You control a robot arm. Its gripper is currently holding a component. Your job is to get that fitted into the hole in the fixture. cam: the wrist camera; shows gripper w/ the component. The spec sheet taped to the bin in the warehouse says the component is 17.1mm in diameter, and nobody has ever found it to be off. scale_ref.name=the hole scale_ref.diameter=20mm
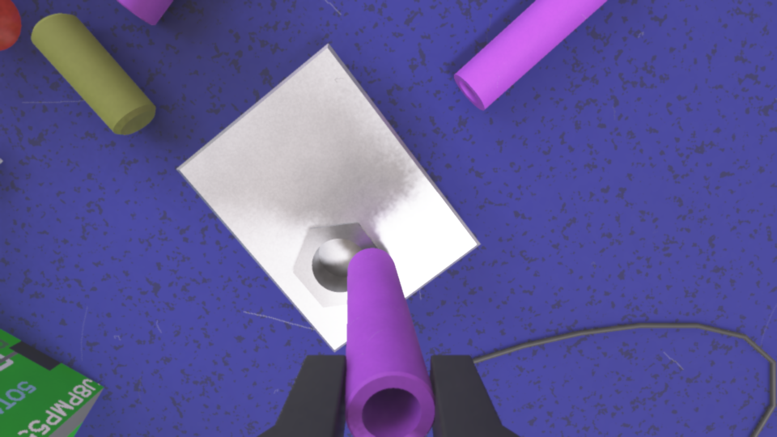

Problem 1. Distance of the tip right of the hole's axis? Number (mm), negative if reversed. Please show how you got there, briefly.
Tip at (372,271), hole at (339,265)
Gap along the axis ≈ 3.7 mm
Pushed straight in, it lands at (372,268)
Its miss has a component of 32.3 px right
Scale that way ≈ 2.8 px/mm
Offset = 32.3 / 2.8 = 11.5 mm
=> +11.5
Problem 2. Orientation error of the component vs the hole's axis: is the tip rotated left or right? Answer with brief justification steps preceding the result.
Tip at (372,271)
50 mm back along its center line: (382,344)
If it were straight, that would be at (367,333)
The difference has a component of 16.4 px right
At about 4.19 px/mm, that's 16.4 / 4.19 = 3.9 mm
Its tail end leans asin(3.9 / 50) = 4° that way, so its tip points left
=> Left
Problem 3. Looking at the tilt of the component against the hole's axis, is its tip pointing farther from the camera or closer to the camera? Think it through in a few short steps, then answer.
Tip at (372,271)
50 mm back along its center line: (382,344)
If it were straight, that would be at (367,333)
The difference has a component of 9.2 px farther from the camera
At about 3.95 px/mm, that's 9.2 / 3.95 = 2.3 mm
Its tail end leans asin(2.3 / 50) = 3° that way, so its tip points closer to the camera
=> Closer
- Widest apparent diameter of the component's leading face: 49 px
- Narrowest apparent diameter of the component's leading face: 45 px
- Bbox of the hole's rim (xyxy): [311, 238, 367, 292]
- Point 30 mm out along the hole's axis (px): (330,295)
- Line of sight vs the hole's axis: 17°
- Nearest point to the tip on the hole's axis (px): (338,268)
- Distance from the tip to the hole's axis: 11.6 mm
